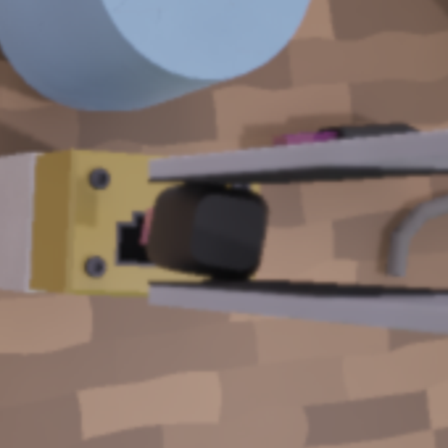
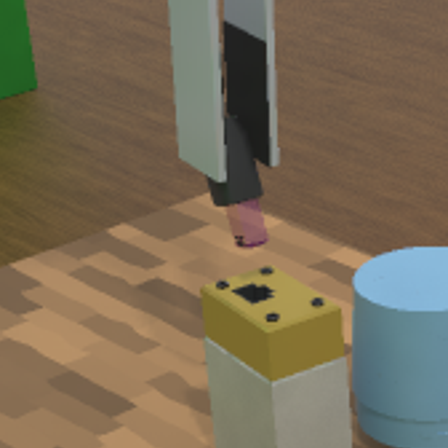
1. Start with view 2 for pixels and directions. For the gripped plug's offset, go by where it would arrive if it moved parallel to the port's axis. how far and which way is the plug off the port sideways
1.0 mm right
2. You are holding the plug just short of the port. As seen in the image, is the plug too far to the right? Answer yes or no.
Yes
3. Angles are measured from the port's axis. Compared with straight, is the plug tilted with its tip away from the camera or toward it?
It's tilted with its tip toward the camera.
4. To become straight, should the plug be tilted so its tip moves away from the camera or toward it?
It should be tilted so its tip moves away from the camera.
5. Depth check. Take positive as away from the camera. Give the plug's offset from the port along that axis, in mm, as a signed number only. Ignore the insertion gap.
+3.8
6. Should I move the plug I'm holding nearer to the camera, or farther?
I should move it nearer.
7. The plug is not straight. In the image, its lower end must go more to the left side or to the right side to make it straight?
left
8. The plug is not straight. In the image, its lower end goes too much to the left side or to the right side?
right
